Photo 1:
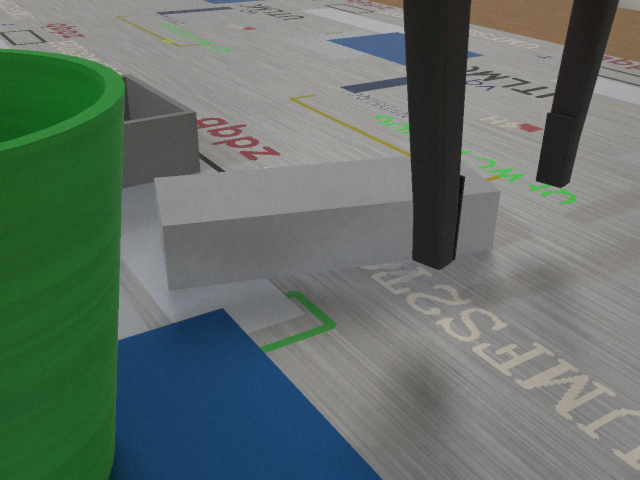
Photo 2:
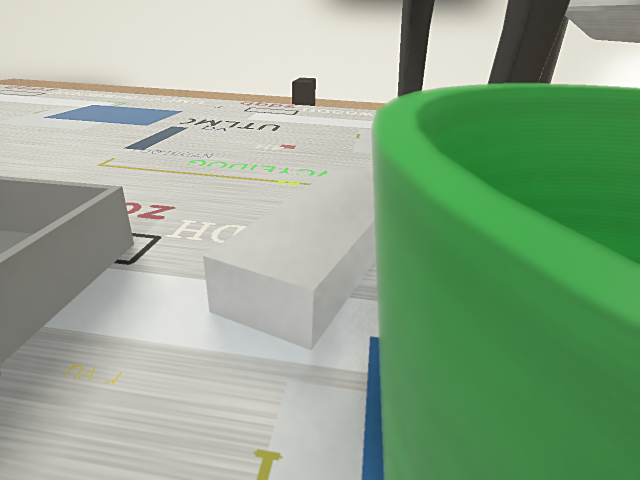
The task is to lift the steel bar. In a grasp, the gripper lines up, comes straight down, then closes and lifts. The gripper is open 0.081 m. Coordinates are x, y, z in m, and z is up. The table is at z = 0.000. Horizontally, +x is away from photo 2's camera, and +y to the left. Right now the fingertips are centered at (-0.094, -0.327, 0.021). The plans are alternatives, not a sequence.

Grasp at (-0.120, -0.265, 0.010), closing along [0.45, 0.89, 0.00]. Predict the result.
It's held firmly, and lifts cleanly.

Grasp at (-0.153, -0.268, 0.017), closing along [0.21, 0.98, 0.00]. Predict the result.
It swings in the fingers, since they grip too far from its center of mass.

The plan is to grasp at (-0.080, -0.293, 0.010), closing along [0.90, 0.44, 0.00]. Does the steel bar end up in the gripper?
No.

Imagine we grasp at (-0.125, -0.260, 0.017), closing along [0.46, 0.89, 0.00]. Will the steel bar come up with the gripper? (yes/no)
yes

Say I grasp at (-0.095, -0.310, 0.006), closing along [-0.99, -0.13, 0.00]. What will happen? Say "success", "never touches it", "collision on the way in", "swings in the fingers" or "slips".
slips

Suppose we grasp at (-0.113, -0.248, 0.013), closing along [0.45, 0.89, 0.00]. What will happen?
A finger hits the steel bar on the way in.

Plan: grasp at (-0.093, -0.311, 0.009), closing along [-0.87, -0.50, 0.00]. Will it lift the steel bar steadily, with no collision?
No

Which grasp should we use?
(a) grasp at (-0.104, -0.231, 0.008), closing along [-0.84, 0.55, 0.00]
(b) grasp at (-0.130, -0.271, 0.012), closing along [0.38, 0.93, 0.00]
(b)

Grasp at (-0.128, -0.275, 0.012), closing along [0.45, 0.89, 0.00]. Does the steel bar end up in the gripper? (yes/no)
yes

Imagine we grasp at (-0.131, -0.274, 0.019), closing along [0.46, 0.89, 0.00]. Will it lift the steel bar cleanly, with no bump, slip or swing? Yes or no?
Yes

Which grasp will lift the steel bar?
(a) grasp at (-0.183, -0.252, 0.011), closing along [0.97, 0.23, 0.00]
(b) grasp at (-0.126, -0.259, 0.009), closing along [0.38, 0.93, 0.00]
(b)
